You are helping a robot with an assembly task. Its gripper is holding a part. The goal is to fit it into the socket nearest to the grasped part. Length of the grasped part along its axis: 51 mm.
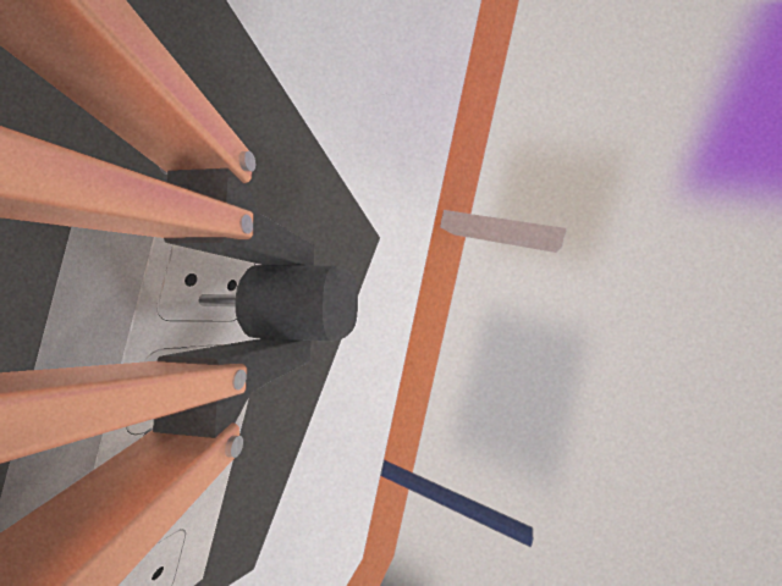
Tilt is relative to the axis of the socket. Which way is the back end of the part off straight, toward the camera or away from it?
Away from the camera, by 9°.
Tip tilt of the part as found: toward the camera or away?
As found, the tip is tilted 9° toward the camera.
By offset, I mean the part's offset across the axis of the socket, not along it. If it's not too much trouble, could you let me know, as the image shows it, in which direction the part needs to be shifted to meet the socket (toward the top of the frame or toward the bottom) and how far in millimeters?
Toward the top of the frame, 5.7 mm
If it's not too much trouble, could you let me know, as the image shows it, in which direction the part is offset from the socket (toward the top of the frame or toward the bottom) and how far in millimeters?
Toward the bottom of the frame, 5.7 mm
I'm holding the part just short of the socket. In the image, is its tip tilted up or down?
Down
